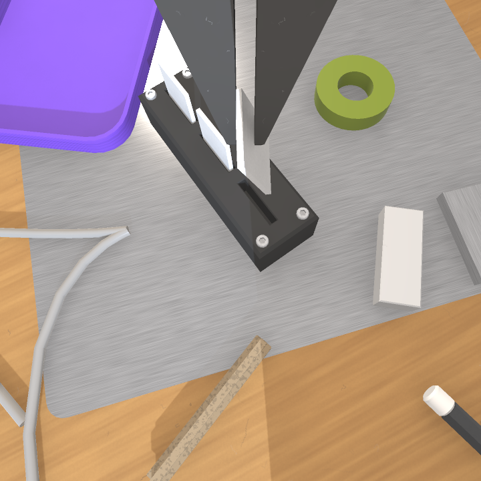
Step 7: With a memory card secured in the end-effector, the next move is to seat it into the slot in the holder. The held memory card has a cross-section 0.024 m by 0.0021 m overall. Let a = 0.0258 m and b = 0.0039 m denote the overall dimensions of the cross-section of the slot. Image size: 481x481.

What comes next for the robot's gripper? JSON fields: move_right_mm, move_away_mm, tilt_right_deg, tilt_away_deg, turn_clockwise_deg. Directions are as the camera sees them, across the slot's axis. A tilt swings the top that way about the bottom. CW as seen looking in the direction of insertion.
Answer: {"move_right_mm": -4.5, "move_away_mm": 2.1, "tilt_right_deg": 15, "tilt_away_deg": 10, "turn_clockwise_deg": -35}

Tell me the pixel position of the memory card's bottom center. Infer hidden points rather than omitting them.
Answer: (267, 162)

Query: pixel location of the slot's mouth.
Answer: (257, 201)

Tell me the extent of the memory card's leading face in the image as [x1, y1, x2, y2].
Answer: [263, 131, 271, 194]

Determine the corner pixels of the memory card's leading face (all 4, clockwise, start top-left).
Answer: (263, 131), (268, 131), (271, 194), (265, 194)

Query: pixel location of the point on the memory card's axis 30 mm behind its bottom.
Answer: (241, 130)

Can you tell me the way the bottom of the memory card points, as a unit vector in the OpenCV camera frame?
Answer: [0.30, 0.13, 0.95]

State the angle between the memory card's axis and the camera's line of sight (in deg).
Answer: 23.7°

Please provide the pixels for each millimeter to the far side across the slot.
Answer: 2.0

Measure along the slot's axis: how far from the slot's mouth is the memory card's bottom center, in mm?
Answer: 38.6 mm

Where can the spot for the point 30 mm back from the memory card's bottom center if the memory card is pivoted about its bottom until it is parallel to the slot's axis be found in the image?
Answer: (267, 110)

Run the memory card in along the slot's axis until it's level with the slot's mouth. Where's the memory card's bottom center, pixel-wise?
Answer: (266, 204)
